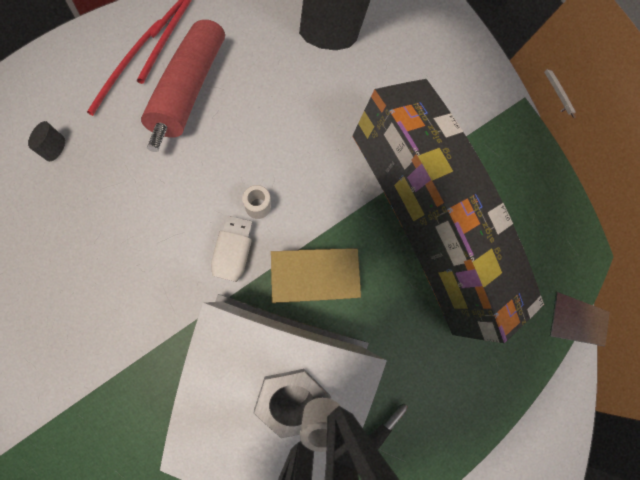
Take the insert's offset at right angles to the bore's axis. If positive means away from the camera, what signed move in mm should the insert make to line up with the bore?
-4.0 mm
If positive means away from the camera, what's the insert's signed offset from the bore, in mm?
+4.0 mm
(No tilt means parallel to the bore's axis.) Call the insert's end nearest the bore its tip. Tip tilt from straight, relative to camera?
11.7° toward the camera.
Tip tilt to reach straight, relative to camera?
11.7° away from the camera.
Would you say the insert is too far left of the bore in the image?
No
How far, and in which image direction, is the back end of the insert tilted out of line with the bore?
12.9° to the left
